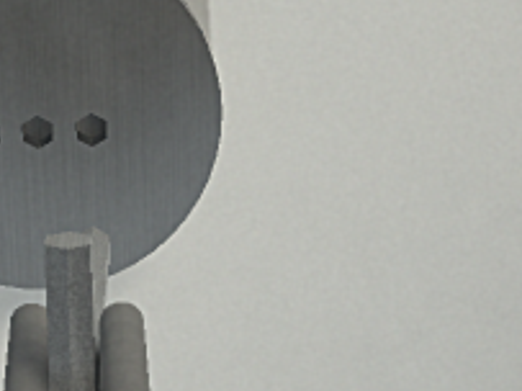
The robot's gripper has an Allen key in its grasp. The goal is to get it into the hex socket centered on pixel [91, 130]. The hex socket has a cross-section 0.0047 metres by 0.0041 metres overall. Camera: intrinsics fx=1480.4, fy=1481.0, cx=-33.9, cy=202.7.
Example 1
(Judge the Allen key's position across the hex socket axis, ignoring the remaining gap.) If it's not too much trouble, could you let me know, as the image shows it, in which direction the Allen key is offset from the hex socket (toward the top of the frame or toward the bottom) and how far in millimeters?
Toward the bottom of the frame, 6 mm
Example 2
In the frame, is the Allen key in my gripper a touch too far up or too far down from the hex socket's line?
down
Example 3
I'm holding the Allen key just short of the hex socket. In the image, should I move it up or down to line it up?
up
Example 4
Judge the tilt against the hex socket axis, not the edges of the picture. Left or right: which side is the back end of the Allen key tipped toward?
Left
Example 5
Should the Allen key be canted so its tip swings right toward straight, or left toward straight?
Left
